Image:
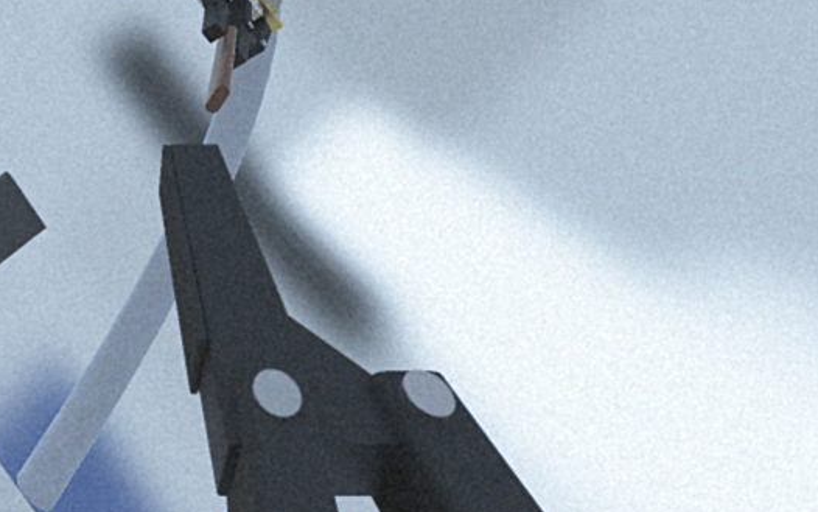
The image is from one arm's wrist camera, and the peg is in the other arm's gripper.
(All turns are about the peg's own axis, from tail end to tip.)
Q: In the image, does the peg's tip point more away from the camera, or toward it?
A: toward

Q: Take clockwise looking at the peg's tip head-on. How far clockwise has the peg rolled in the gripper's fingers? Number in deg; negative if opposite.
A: -26

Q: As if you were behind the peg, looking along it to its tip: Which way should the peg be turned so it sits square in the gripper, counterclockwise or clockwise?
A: counterclockwise

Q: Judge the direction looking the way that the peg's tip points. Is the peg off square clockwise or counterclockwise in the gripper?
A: clockwise

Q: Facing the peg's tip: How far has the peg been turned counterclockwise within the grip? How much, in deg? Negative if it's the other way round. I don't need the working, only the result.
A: +26
